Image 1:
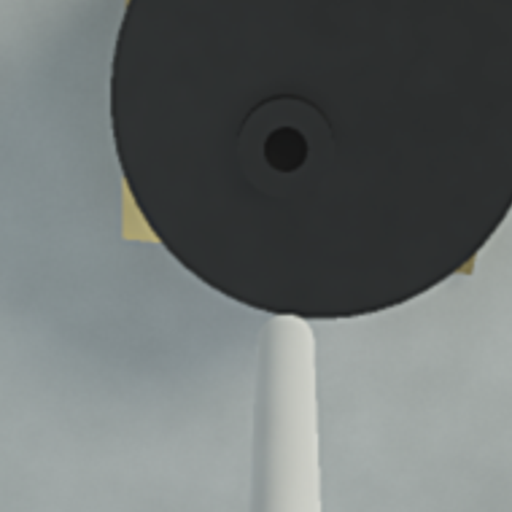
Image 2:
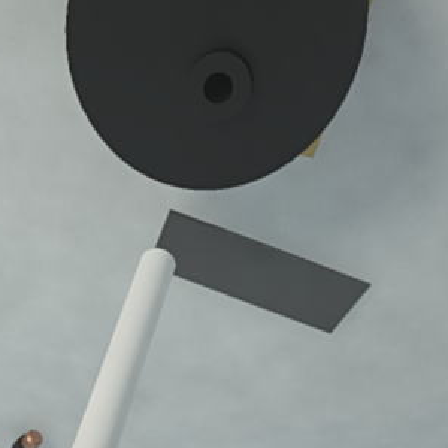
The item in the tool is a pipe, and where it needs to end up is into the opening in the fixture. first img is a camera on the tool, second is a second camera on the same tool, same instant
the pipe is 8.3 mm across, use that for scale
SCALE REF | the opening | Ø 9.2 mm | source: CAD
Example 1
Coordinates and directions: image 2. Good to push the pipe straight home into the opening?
Yes. It's lined up and straight, so push it straight in.
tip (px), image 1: (285, 341)
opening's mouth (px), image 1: (285, 149)
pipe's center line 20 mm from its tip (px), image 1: (284, 410)
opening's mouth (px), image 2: (218, 88)
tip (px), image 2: (157, 263)
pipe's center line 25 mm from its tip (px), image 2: (133, 336)
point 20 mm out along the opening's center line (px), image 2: (207, 120)
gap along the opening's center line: 86 mm
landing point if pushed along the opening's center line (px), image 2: (217, 88)
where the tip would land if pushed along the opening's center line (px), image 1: (285, 149)

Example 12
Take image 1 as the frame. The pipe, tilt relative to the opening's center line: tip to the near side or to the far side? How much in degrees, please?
0°
